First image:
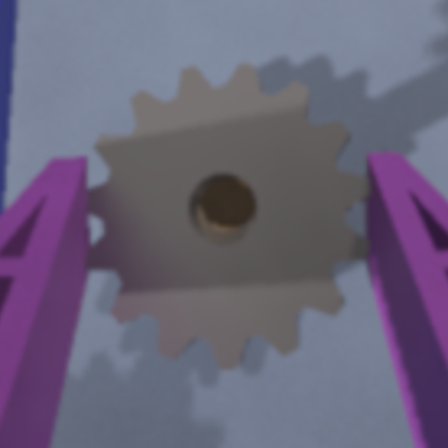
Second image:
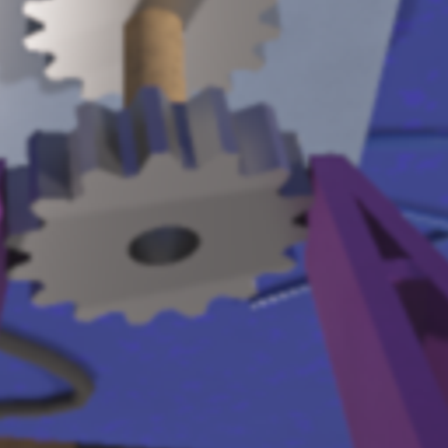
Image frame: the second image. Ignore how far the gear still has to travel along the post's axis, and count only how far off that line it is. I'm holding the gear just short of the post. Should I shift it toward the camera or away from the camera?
I should shift it away from the camera.
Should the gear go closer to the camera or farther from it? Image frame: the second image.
Farther
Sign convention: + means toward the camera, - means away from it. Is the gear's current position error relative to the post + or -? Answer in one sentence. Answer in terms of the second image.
The error is +.
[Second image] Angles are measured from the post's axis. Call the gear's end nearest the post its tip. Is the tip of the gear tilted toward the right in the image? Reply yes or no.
no
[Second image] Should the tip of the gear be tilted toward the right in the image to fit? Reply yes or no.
yes
